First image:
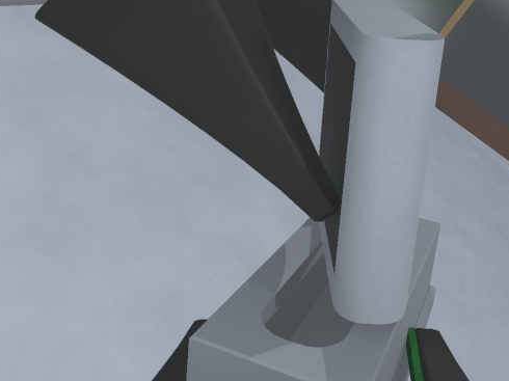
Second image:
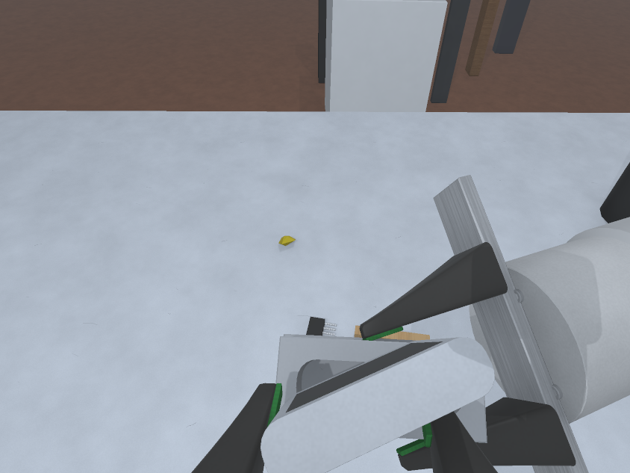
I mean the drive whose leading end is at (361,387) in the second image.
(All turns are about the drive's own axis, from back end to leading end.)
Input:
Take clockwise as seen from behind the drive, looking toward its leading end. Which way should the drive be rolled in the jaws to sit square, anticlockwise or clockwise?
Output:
clockwise

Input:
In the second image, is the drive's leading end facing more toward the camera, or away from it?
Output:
away
